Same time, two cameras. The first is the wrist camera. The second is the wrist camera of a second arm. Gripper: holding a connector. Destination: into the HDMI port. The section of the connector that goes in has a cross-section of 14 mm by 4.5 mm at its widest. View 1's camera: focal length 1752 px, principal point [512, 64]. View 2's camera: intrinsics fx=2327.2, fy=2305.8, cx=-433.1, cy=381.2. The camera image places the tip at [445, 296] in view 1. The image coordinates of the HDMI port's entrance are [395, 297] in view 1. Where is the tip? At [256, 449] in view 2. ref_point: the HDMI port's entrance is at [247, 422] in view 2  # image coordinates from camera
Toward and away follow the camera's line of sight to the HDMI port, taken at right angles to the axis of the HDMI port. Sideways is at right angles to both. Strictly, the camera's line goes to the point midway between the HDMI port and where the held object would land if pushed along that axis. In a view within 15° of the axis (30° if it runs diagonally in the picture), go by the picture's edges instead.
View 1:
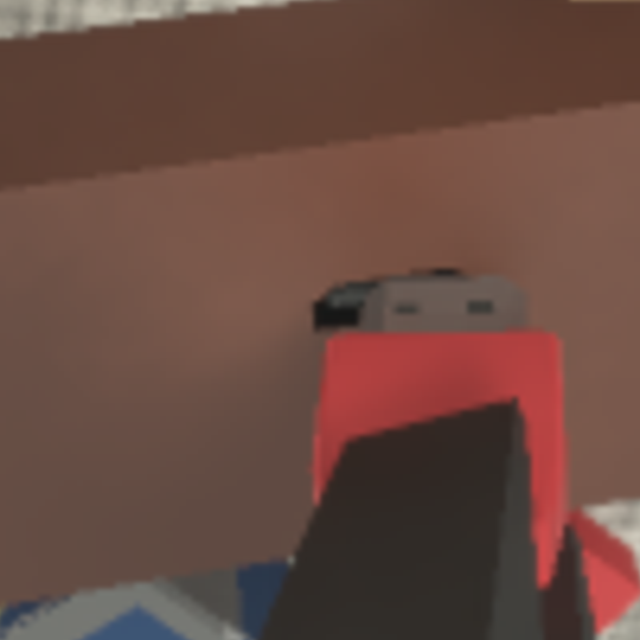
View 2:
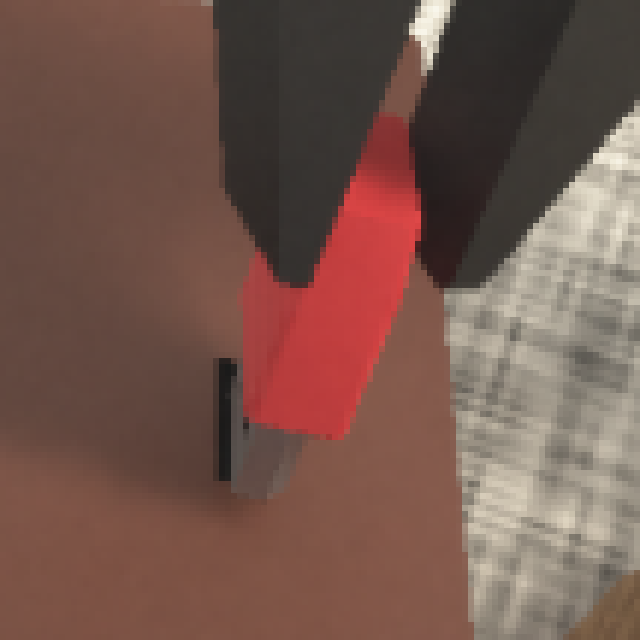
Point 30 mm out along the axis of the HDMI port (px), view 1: [447, 575]
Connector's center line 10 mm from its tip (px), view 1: [443, 374]
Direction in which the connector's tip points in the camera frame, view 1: [-0.01, -0.53, 0.85]
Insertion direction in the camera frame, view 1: [-0.18, -0.57, 0.80]
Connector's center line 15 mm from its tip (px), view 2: [311, 308]
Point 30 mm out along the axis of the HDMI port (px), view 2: [339, 161]
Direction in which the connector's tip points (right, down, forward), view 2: [-0.11, 0.78, 0.62]
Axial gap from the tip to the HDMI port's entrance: 0.001 m
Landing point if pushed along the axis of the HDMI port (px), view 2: [253, 459]
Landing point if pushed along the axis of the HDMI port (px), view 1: [443, 286]
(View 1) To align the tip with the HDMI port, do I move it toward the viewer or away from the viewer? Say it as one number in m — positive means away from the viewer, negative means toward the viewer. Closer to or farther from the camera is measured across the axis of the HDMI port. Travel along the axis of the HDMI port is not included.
0.000
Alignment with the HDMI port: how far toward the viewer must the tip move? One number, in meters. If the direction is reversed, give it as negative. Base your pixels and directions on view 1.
0.000
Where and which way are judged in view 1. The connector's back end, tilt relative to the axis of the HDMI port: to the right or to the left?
Left
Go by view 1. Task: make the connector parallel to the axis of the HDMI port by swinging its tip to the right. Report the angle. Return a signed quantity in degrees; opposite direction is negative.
-9
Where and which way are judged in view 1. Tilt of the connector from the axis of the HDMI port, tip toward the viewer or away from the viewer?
Away
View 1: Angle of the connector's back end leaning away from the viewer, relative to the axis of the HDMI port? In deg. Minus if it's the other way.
-4
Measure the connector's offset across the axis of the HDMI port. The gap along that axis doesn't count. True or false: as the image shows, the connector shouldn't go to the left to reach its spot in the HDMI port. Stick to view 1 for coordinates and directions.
False
